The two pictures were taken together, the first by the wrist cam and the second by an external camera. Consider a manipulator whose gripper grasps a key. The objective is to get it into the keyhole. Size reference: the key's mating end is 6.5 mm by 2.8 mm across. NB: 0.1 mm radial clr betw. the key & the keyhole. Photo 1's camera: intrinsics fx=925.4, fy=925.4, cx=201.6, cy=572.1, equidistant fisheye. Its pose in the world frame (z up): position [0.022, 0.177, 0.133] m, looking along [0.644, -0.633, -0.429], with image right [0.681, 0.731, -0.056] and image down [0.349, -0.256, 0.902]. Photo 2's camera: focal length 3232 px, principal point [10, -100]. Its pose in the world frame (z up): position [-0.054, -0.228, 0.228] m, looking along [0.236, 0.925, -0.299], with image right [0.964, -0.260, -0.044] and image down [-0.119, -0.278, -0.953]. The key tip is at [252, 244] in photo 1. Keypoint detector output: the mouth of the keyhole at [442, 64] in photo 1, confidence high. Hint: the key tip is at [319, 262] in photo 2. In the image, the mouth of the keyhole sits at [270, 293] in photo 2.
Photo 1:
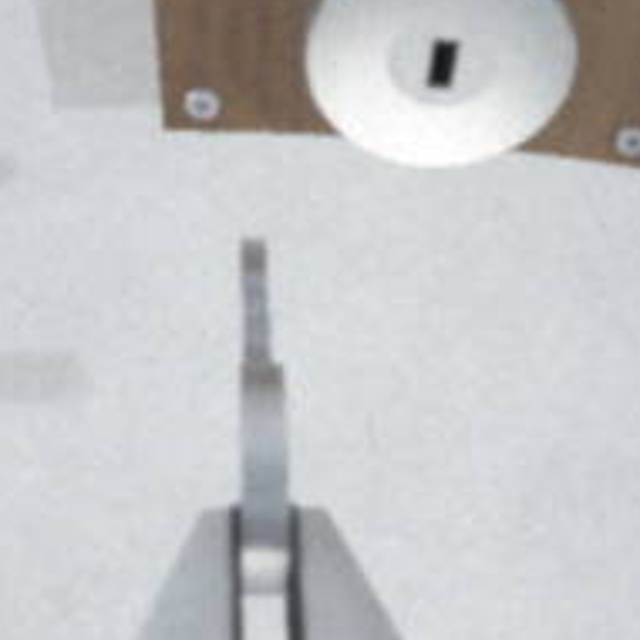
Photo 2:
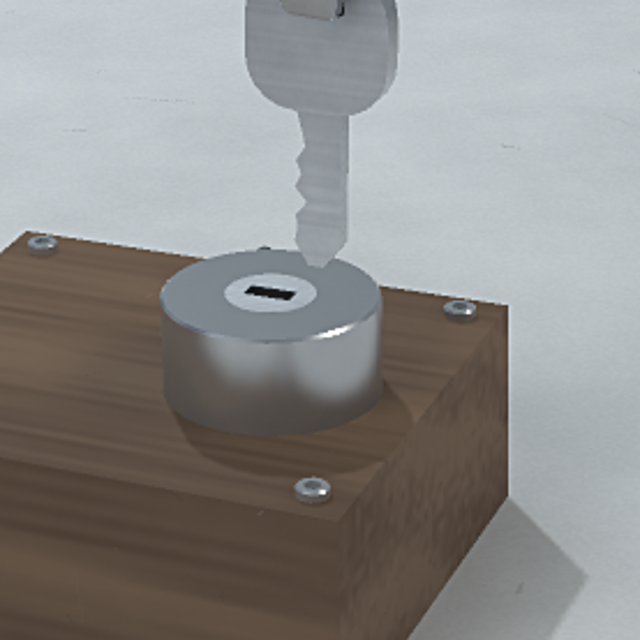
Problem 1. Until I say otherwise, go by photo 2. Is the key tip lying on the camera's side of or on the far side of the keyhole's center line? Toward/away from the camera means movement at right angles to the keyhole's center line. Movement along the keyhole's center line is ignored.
camera's side

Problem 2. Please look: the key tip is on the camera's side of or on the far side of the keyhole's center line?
camera's side

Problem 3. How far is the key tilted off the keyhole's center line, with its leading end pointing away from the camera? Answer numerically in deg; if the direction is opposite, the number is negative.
-3

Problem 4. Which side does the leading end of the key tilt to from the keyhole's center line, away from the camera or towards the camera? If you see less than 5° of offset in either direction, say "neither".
neither

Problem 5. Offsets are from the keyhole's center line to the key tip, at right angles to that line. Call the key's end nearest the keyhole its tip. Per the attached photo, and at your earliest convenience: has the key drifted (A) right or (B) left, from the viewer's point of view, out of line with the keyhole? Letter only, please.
A

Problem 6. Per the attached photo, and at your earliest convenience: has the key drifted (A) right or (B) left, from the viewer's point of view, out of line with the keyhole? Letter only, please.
A
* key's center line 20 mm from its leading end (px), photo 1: [258, 390]
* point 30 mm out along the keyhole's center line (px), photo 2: [265, 86]
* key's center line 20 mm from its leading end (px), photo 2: [320, 113]
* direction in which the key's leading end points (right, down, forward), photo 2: [0.02, 0.97, 0.25]
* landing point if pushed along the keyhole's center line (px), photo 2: [321, 371]
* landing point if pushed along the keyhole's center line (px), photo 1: [254, 157]

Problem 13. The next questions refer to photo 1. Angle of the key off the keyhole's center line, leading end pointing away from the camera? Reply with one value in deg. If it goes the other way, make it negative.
-1
